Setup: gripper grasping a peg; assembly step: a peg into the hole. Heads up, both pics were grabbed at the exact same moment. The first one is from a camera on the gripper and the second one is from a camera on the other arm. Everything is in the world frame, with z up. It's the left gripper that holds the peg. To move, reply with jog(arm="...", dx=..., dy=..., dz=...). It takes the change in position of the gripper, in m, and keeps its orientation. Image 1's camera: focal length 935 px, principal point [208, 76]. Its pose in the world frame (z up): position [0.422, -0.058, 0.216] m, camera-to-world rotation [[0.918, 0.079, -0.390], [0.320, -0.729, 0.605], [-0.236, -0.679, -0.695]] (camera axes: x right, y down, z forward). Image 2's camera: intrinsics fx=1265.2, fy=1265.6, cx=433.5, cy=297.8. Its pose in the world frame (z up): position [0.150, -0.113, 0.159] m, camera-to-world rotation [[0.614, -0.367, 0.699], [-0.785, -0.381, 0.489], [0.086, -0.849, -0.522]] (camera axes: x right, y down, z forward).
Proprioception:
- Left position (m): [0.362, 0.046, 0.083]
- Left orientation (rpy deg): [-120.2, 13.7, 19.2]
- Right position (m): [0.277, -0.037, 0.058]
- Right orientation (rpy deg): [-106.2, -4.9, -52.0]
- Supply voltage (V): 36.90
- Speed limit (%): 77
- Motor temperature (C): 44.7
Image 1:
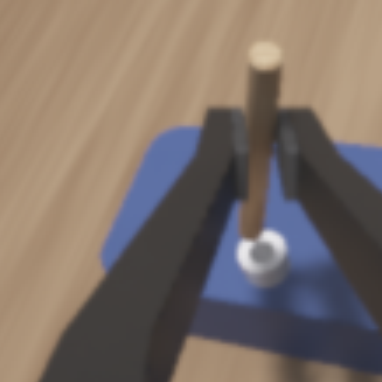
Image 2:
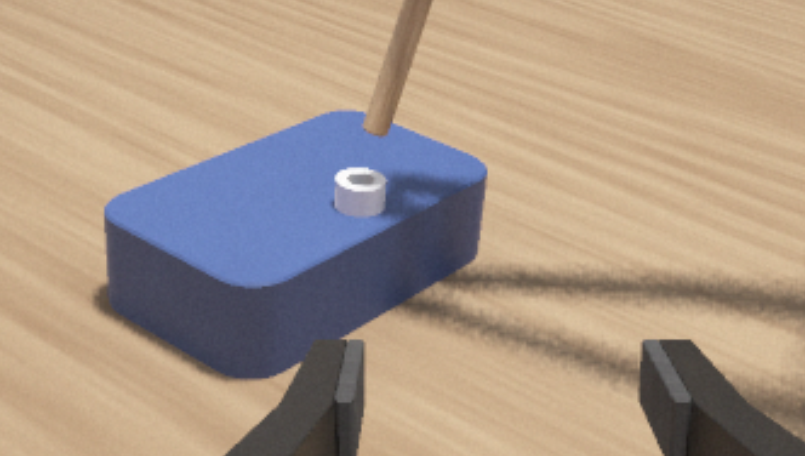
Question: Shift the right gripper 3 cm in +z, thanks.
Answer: jog(arm="right", dx=0.000, dy=0.000, dz=0.030)

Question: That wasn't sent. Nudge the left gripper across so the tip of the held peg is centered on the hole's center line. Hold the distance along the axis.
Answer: jog(arm="left", dx=-0.001, dy=0.002, dz=0.000)
